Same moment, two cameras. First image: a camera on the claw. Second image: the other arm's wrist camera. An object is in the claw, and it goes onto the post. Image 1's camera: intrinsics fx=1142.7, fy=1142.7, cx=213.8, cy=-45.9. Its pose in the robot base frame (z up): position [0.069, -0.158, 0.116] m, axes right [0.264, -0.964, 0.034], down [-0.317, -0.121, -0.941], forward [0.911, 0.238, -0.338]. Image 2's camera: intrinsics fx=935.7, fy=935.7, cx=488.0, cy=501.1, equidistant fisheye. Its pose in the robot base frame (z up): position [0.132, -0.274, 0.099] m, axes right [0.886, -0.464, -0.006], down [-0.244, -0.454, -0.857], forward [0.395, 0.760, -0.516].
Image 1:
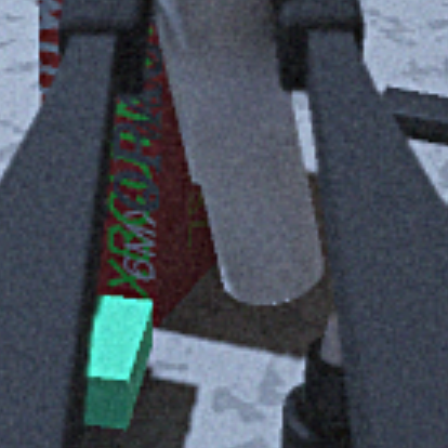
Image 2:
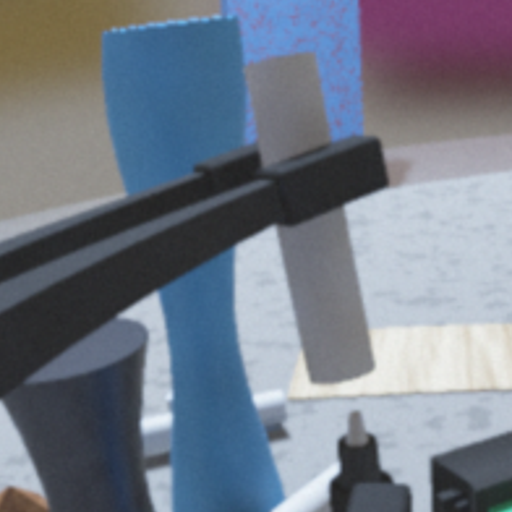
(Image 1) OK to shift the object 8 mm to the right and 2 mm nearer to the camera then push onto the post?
No. Tilt the object's top 12.9 degrees to the right and 2.0 degrees further from the camera, pivoting on its lower end. Then make that move, and push it straight on.
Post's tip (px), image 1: (339, 318)
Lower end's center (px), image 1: (273, 273)
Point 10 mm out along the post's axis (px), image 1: (345, 241)
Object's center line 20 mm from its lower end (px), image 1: (240, 118)
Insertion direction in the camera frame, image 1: [-0.03, 0.94, 0.34]
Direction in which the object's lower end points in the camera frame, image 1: [0.19, 0.92, 0.34]
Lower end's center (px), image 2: (343, 375)
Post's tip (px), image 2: (355, 413)
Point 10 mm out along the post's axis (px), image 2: (350, 355)
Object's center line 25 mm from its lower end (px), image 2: (312, 226)
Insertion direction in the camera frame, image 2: [0.01, 0.86, 0.52]
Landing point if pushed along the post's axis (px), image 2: (344, 394)
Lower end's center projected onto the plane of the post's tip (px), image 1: (272, 299)
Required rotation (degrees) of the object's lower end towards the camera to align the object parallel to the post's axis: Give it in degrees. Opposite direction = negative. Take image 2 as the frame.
-10.7
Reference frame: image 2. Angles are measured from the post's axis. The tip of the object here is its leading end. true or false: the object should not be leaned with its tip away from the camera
false
